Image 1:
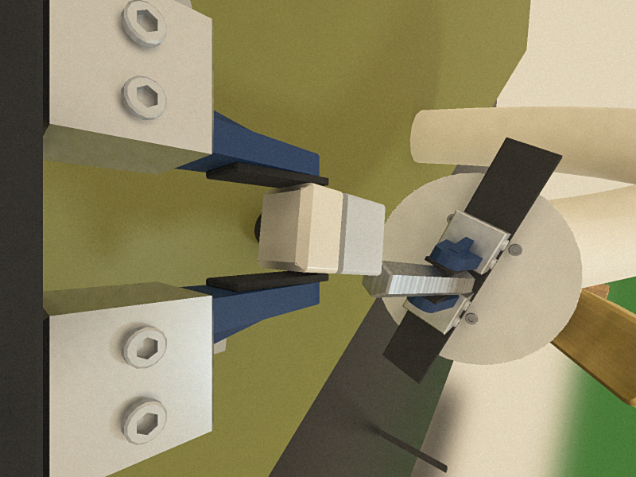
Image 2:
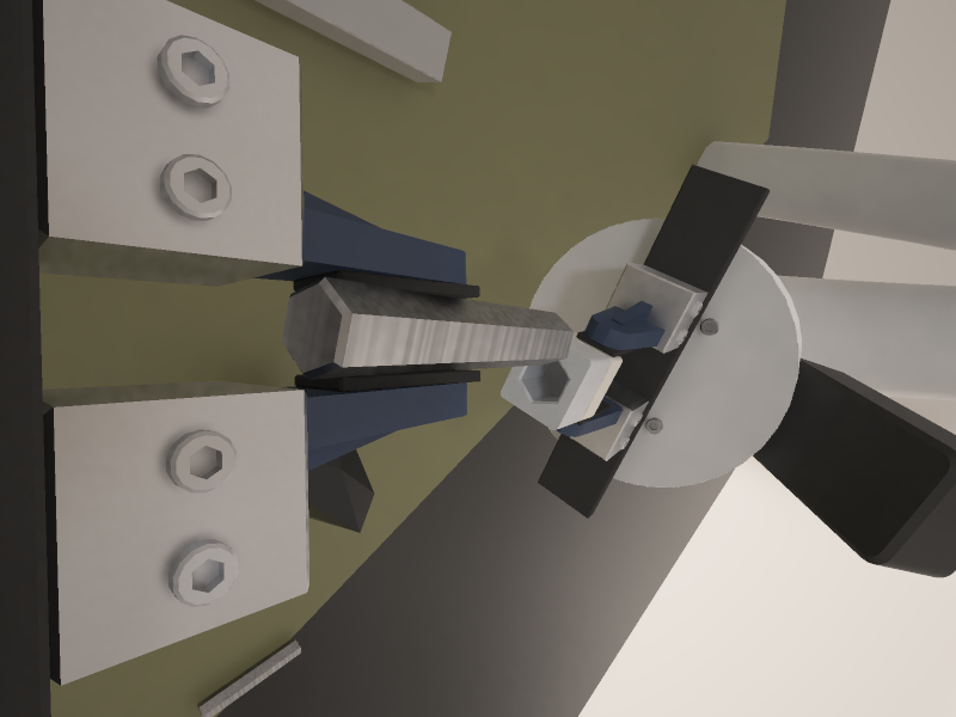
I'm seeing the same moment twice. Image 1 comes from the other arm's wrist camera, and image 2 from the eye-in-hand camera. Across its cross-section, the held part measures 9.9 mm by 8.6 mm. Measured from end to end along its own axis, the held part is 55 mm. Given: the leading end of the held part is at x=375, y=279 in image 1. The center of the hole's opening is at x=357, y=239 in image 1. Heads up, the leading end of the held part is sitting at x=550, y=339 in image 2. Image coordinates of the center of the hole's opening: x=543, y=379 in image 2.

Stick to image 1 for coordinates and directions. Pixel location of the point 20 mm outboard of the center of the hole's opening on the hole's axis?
x=402, y=246

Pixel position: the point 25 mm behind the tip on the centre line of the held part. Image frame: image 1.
x=423, y=280

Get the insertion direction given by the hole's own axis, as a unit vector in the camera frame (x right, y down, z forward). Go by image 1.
[-0.71, -0.10, -0.70]

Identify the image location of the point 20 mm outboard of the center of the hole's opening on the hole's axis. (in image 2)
x=495, y=385

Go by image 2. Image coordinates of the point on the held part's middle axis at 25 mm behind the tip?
x=479, y=336

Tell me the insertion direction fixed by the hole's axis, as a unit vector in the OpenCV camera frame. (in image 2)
[0.52, -0.02, 0.86]

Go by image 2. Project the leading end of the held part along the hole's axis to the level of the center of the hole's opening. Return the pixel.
x=565, y=339

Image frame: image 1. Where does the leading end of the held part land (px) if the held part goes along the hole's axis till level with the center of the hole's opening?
x=356, y=278

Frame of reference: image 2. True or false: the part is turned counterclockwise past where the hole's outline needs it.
True

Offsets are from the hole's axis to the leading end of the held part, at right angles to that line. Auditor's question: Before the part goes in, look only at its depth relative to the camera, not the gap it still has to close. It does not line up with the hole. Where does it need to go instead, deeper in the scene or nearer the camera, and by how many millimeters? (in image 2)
Deeper in the scene, 5 mm

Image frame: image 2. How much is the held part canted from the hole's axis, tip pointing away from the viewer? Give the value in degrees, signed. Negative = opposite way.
-1

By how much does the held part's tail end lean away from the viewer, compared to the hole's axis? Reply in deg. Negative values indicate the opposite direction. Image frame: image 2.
1

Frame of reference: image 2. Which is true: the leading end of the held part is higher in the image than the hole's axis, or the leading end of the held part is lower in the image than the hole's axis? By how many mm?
8 mm higher

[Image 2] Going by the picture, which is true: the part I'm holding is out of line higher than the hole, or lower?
higher
